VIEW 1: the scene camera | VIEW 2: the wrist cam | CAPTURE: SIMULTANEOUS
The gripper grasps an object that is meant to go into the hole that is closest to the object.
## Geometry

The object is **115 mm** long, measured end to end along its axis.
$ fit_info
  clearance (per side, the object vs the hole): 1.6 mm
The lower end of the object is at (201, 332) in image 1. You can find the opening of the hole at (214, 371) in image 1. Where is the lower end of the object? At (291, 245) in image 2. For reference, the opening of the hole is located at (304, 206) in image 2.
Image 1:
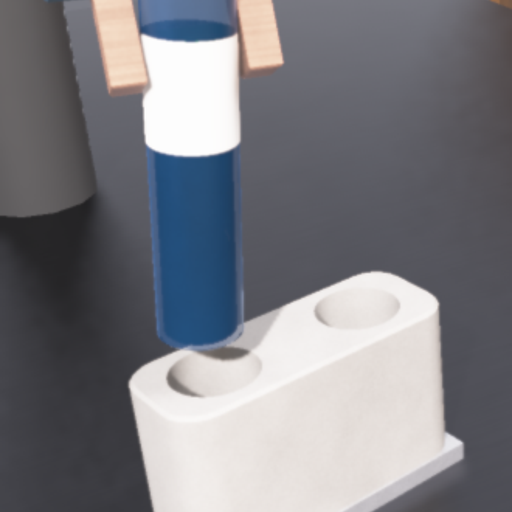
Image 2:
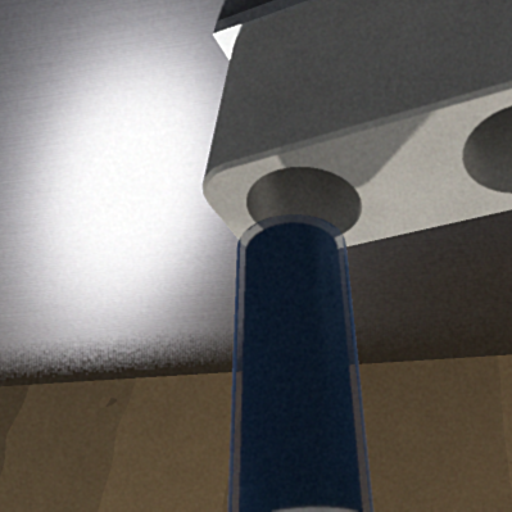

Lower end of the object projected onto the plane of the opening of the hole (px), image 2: (295, 202)
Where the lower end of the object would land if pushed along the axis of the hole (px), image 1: (207, 370)
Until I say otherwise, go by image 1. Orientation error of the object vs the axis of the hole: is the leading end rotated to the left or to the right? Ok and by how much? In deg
5.7° left
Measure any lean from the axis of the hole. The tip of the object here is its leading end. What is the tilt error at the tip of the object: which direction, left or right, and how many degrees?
Left, 5.7°
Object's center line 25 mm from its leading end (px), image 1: (197, 251)
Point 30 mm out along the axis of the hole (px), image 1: (200, 278)
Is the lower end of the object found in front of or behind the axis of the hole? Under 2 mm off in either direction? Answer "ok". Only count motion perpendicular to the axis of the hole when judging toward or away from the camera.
ok
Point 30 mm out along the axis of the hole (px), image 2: (295, 320)
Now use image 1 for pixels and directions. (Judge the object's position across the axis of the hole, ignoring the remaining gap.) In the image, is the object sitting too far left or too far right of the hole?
Left
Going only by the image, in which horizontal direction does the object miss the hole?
Leftward
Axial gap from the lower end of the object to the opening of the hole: 12.4 mm
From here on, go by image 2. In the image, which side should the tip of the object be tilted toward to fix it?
Right
